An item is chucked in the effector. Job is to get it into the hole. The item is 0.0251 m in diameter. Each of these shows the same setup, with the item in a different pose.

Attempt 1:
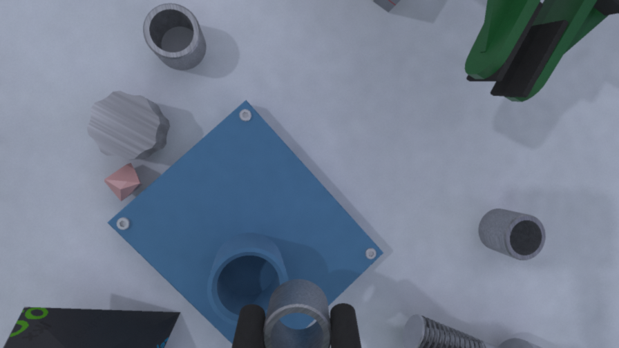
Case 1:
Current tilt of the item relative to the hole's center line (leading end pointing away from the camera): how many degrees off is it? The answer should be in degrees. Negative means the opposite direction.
-2

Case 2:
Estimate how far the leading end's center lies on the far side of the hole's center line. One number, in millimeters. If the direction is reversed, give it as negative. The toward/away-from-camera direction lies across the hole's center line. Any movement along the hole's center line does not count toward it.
+11.4

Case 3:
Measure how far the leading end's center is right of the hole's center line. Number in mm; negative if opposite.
+19.1

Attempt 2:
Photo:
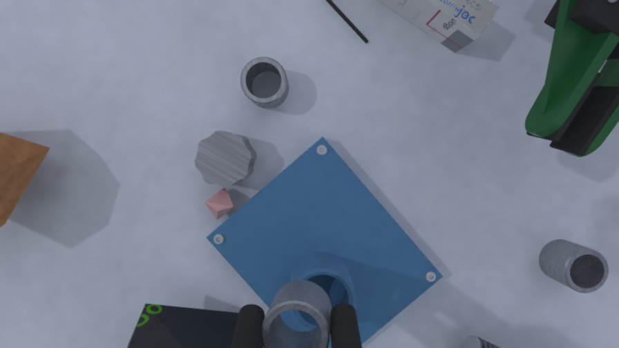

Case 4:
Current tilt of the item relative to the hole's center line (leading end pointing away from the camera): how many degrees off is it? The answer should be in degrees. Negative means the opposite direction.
+1

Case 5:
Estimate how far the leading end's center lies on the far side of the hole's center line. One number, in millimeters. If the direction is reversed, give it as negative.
-8.7

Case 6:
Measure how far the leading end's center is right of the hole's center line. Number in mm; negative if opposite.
-9.5

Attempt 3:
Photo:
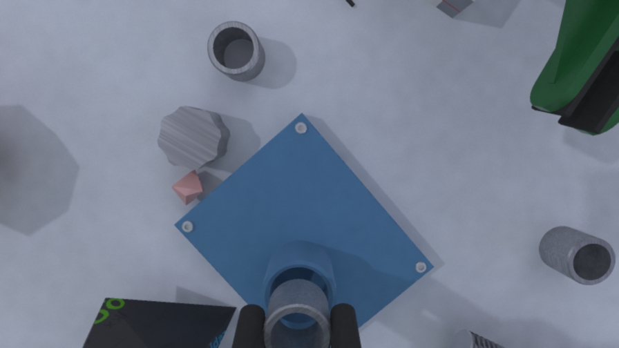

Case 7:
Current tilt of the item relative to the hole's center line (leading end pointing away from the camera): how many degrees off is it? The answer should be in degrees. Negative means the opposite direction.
0

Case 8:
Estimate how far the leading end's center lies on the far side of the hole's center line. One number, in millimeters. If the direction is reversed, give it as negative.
0.0

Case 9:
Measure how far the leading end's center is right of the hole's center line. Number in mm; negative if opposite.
0.0
